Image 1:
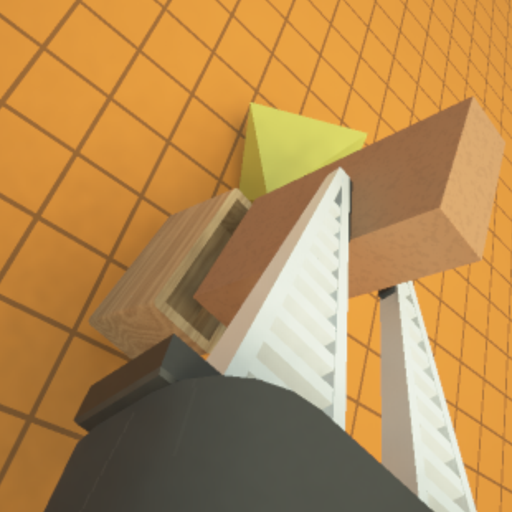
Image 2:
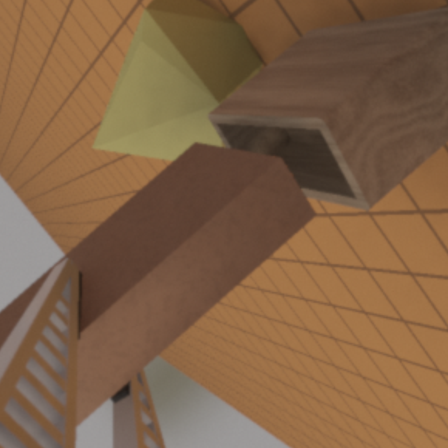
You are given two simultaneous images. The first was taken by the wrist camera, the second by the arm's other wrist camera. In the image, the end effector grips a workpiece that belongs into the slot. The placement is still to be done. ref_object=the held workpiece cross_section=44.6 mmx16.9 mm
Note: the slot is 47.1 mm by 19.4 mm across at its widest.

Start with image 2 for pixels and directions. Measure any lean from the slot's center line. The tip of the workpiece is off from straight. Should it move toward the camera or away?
away
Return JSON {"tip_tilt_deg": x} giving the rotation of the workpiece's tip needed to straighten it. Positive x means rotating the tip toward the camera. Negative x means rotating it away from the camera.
{"tip_tilt_deg": -3}
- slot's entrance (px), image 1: x=224, y=265
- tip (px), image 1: x=244, y=261
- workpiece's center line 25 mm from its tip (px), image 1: x=297, y=240
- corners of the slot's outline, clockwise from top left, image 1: x=237, y=198, x=272, y=236, x=209, y=341, x=165, y=301
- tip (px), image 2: x=250, y=174
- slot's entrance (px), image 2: x=279, y=157
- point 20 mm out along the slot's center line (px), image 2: x=220, y=206
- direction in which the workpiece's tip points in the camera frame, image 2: [0.75, -0.66, 0.04]
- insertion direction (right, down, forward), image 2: [0.76, -0.64, 0.09]
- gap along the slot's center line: 8.7 mm
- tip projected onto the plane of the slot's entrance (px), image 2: x=275, y=153
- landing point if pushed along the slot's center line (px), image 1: x=227, y=266
